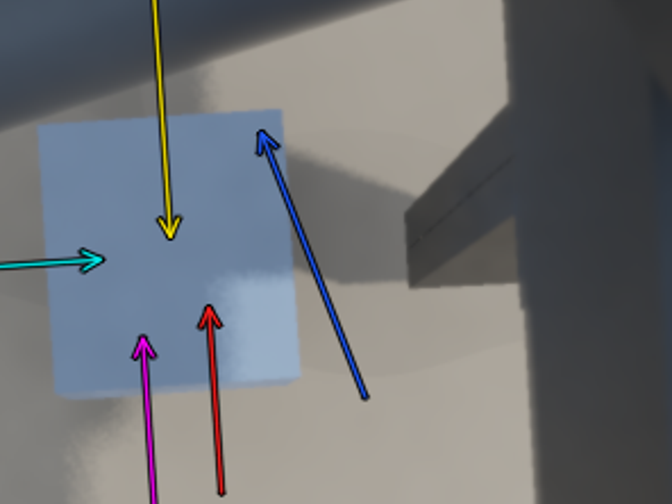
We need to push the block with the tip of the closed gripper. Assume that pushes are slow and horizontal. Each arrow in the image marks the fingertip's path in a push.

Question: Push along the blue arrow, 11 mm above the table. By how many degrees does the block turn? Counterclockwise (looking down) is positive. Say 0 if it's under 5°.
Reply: 12
